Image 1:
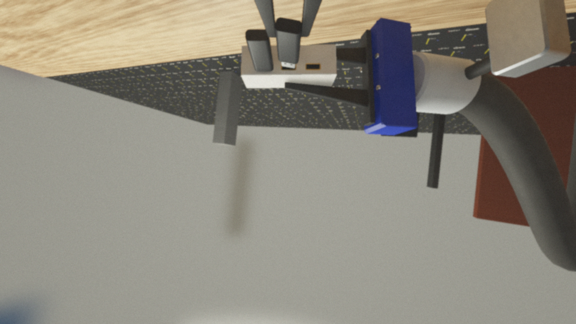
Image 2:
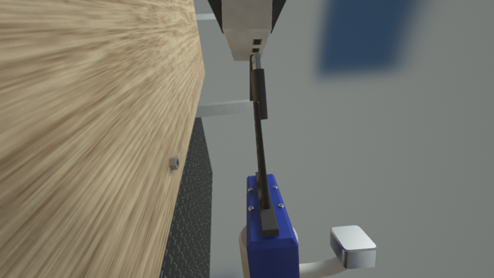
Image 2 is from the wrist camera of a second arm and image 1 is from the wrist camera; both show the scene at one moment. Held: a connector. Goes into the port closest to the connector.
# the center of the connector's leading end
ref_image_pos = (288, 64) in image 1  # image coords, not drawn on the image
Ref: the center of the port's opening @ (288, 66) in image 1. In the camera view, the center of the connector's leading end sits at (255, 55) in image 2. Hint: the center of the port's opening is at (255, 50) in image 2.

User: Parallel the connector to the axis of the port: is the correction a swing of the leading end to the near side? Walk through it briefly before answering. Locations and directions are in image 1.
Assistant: If it were straight, the connector would be seen about 31° from end-on
It's seen about 25° from end-on
Its back end leans 31 - 25 = 6° to the near side, so its leading end points to the far side
Answer: Yes
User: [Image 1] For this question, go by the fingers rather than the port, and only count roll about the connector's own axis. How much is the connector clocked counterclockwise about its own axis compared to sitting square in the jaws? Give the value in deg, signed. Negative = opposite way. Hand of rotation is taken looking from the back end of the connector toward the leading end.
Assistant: -10
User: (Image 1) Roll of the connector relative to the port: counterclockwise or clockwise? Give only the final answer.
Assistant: Clockwise
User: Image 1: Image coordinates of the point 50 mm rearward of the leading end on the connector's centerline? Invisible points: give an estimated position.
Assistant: (288, 29)
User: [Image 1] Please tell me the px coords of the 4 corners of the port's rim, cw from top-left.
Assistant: (281, 64), (295, 64), (295, 69), (281, 69)
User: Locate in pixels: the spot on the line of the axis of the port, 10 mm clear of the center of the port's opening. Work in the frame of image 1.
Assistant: (288, 60)
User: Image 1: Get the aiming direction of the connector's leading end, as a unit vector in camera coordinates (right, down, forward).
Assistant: [0.01, -0.01, 1.00]
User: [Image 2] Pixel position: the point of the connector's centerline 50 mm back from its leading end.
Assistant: (260, 114)
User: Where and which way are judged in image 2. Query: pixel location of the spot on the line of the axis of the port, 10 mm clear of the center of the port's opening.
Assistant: (255, 63)
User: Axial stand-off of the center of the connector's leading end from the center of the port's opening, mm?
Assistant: 3.6 mm
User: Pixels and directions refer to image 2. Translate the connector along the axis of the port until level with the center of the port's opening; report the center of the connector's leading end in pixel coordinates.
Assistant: (255, 50)
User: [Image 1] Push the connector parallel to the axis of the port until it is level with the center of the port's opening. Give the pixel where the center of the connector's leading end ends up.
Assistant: (288, 66)
